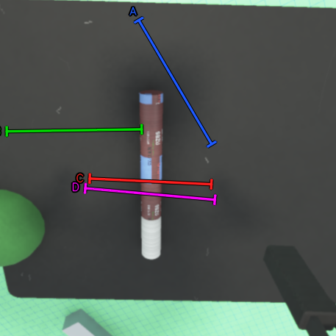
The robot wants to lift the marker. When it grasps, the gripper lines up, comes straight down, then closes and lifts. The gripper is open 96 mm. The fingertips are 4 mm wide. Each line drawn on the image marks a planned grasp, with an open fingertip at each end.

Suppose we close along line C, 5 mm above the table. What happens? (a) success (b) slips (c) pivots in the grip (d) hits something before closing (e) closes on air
a
